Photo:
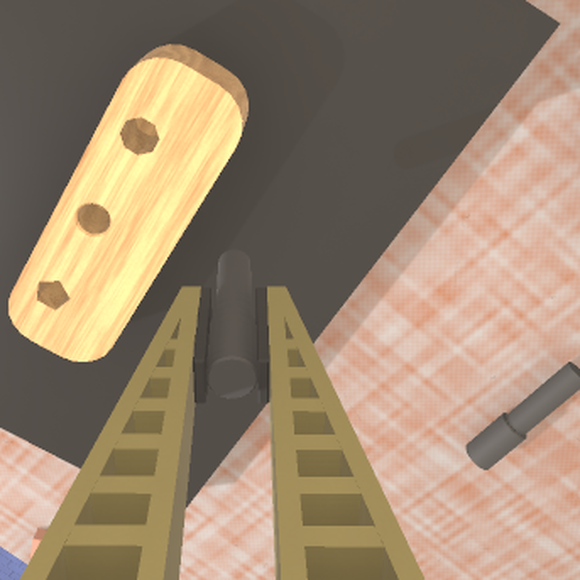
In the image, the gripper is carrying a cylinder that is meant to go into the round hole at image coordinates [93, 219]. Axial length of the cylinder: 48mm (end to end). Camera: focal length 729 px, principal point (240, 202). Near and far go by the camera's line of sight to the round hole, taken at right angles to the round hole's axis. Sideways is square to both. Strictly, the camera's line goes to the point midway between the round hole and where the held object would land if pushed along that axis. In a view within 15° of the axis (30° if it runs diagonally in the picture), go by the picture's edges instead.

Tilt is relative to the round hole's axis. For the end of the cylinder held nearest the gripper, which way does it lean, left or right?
right

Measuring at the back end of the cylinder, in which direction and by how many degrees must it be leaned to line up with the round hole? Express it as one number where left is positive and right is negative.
+6°

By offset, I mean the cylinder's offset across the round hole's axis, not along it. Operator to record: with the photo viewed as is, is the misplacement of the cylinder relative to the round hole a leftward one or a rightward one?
Rightward

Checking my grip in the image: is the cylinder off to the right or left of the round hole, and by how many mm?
Right, 40 mm
